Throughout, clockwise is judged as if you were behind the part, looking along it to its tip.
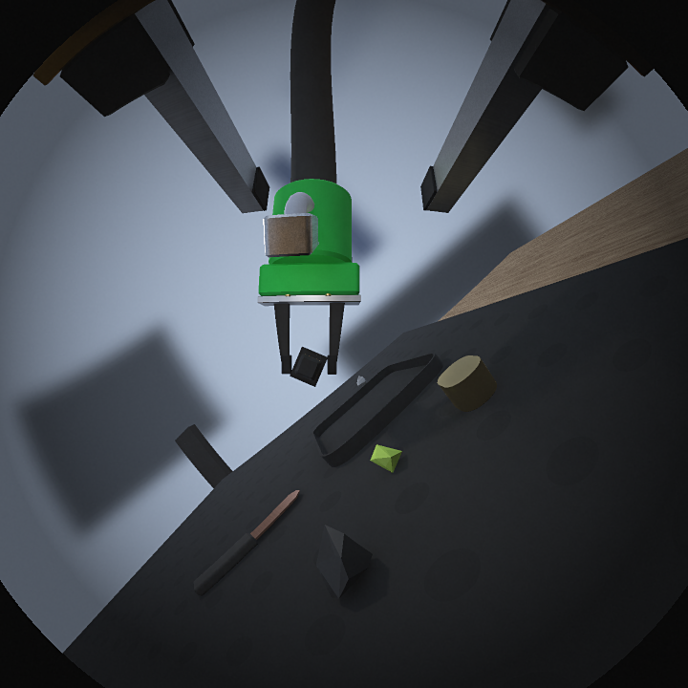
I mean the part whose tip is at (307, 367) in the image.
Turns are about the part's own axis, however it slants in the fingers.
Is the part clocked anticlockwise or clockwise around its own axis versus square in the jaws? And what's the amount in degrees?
Anticlockwise, 23 deg
